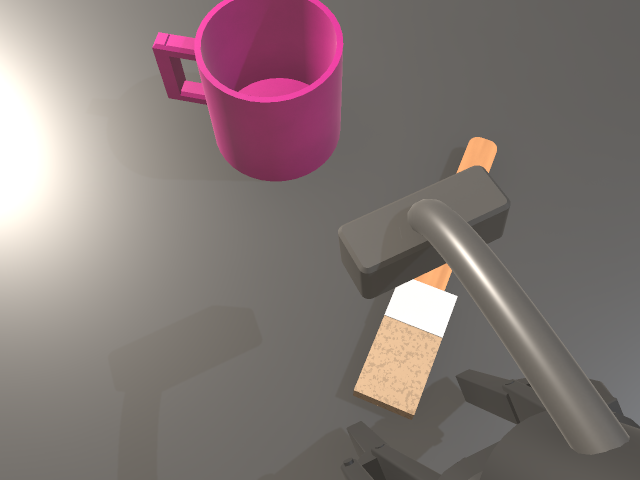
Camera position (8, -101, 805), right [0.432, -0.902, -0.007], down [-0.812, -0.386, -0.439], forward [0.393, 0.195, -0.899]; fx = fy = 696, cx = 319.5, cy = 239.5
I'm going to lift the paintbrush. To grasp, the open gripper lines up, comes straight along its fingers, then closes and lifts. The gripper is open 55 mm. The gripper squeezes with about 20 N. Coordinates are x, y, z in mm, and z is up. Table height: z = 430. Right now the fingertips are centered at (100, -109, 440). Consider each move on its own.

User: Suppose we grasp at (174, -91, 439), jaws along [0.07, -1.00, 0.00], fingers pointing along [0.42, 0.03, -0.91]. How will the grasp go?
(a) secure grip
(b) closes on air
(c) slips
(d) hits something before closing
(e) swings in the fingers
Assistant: a

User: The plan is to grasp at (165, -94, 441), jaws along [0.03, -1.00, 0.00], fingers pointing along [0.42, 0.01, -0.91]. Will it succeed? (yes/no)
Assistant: yes

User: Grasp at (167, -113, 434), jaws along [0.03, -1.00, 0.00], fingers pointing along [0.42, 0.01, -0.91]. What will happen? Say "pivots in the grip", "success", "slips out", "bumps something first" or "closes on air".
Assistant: bumps something first
